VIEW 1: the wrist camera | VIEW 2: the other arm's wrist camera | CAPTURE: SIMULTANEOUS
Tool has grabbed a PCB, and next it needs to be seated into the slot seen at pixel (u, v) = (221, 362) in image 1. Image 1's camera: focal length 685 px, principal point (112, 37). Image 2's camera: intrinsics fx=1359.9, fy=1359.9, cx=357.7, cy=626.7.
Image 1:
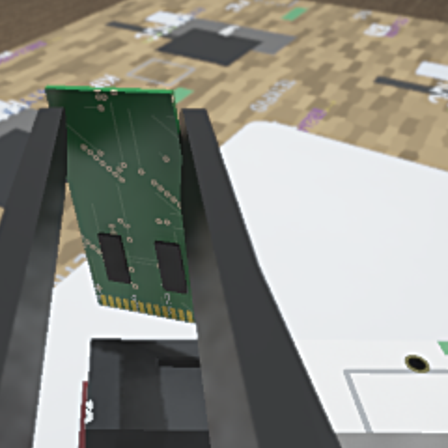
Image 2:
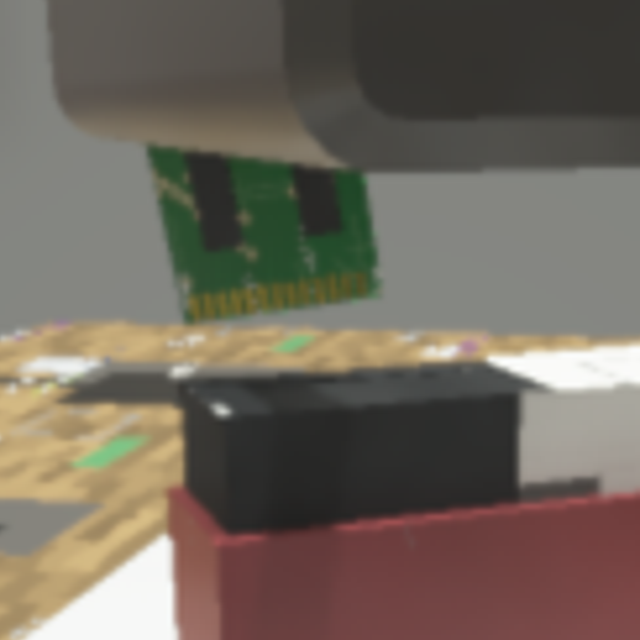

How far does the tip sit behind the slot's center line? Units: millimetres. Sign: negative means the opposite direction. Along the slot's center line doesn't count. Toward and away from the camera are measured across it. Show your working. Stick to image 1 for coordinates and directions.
Image 1: tip at (153, 314), slot at (221, 362)
Image 2: tip at (283, 310), slot at (398, 374)
Let g be the gap along the axis, d the offset away from image 1's camera, and s the offset to the right in image 1
s ≈ -16.1 mm
In image 1 it looks 8.2 mm out along the axis: 0.72 g + 0.7 d + 0.04 s = 8.2
In image 2 it looks 9.1 mm out along the axis: 0.98 g + 0.18 d + 0.05 s = 9.1
Solving: g = 9.6 mm, d = 2.8 mm
So: +2.8
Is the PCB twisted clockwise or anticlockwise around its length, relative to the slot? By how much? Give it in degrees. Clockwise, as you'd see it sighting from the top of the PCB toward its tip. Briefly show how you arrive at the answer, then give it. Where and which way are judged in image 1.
Across its tip, its midline runs from (99, 303) to (212, 325)
Matched to the slot, that would run from (94, 322) to (214, 305)
So it's rolled about 24° clockwise
So: Clockwise, 24 degrees
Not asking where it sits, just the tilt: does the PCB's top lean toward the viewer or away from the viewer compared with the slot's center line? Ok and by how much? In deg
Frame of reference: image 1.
Toward, 4 degrees
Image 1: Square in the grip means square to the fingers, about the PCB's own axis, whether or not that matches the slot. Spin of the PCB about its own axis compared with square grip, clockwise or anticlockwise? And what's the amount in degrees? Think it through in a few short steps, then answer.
Across its tip, its midline runs from (99, 303) to (212, 325)
Square in the fingers, that would run from (94, 322) to (214, 306)
So it's rolled about 23° clockwise
So: Clockwise, 23 degrees
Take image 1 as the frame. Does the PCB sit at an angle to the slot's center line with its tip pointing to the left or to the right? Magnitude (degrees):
Right, 10 degrees
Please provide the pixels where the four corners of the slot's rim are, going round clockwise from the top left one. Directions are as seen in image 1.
(157, 357), (283, 358), (285, 366), (157, 365)
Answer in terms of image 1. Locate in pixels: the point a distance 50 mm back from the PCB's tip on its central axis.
(115, 133)
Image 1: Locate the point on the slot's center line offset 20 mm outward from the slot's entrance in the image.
(225, 292)
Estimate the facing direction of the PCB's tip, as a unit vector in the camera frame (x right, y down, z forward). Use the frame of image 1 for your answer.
[0.18, 0.91, 0.37]
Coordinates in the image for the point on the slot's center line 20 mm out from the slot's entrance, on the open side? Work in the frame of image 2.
(398, 232)
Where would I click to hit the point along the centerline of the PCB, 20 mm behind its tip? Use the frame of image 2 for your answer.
(257, 166)
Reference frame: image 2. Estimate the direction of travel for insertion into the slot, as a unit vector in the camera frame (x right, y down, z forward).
[0.01, 0.93, 0.36]
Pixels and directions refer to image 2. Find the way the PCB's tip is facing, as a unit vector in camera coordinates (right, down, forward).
[0.16, 0.87, 0.46]
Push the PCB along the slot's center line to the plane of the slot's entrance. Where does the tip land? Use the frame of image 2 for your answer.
(285, 376)
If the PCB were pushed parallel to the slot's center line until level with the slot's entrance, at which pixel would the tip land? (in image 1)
(153, 345)
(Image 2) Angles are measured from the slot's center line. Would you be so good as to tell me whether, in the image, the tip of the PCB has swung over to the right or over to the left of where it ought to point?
It has swung 9° over to the right.
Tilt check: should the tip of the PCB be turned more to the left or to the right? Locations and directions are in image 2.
left
